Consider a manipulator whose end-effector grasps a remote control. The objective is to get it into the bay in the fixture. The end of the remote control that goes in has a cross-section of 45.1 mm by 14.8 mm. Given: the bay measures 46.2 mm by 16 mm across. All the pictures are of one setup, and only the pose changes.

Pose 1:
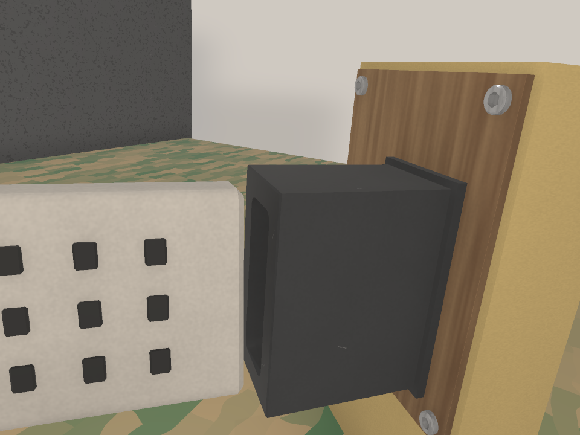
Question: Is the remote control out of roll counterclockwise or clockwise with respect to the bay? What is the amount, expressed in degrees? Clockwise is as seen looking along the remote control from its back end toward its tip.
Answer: counterclockwise, 6°
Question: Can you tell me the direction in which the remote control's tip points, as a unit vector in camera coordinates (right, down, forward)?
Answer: [0.96, -0.04, 0.29]

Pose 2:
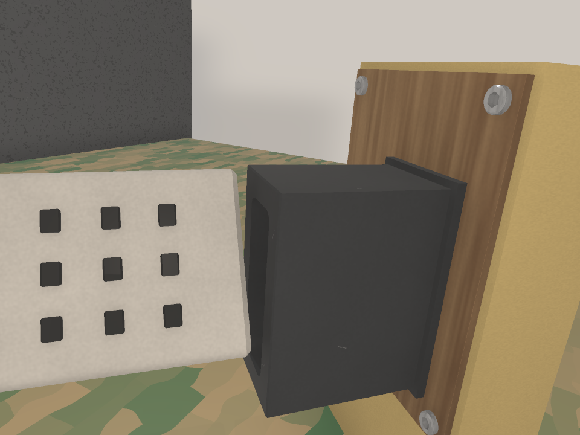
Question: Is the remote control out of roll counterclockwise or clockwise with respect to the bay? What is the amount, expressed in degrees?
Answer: counterclockwise, 29°
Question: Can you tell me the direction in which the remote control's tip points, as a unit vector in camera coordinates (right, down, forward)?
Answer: [0.96, -0.05, 0.27]

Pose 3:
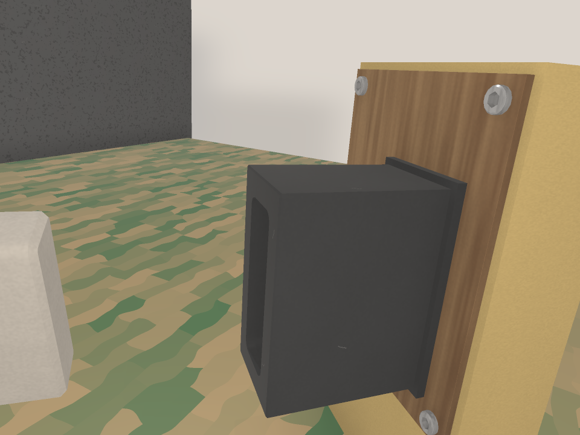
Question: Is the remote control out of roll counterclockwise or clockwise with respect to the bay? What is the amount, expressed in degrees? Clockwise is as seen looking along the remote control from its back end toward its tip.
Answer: clockwise, 14°
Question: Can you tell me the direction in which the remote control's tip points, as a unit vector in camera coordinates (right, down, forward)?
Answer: [0.95, -0.03, 0.30]

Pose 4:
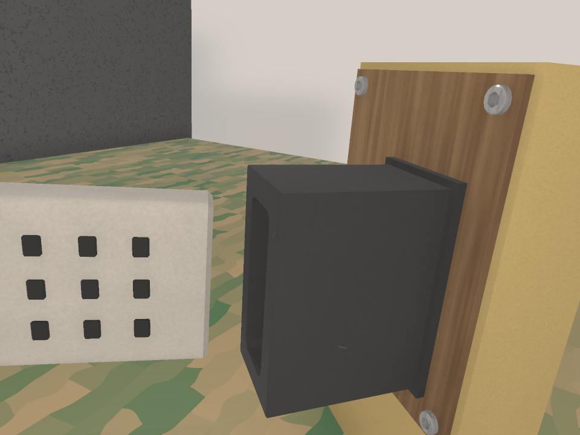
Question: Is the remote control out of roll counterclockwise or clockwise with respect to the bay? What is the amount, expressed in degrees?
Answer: 0°
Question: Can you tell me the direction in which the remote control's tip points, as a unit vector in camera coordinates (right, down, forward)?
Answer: [0.98, 0.03, 0.20]

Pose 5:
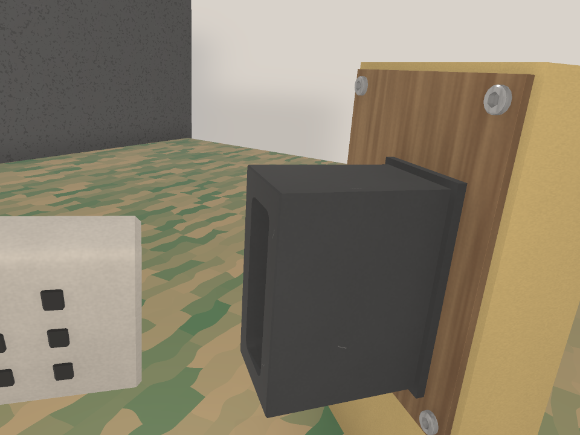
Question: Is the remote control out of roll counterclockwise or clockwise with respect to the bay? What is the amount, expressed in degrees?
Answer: clockwise, 15°
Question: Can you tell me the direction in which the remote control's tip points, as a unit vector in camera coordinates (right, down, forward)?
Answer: [0.94, -0.01, 0.33]
